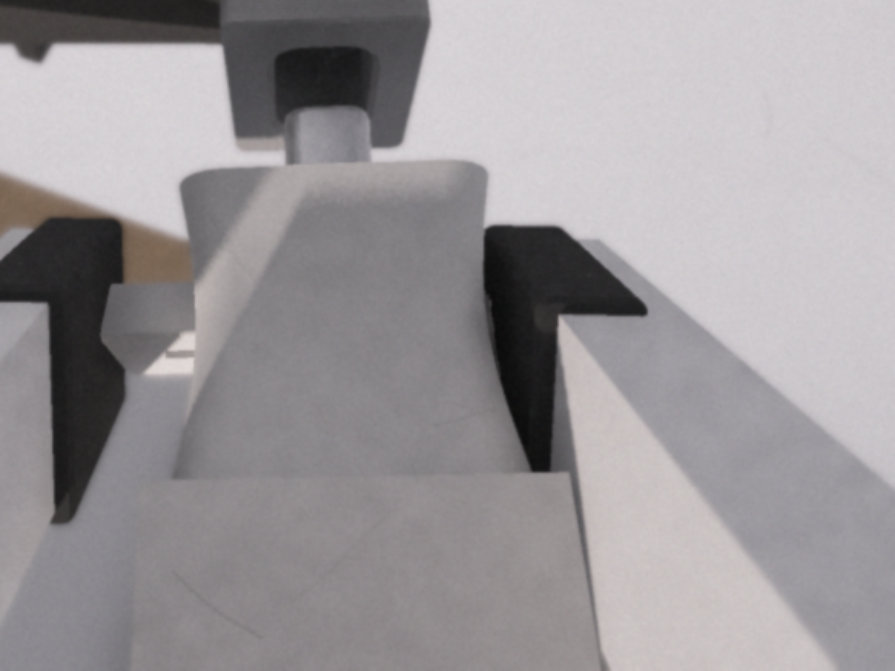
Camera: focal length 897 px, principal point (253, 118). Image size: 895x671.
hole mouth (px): (322, 94)
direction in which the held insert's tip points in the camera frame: [-0.01, -0.88, 0.48]
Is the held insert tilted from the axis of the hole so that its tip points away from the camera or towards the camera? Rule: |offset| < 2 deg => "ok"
ok
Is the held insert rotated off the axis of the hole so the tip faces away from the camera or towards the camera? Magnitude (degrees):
0.0 deg
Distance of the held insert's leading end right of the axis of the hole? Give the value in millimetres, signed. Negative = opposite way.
+0.1
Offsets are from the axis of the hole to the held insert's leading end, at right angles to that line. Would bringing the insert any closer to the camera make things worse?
Yes
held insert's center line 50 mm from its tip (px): (351, 612)
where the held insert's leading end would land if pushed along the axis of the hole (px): (322, 87)
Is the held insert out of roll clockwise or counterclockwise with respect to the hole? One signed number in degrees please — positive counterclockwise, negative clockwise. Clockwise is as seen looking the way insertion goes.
+1.5
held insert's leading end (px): (325, 141)
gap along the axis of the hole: 7.7 mm
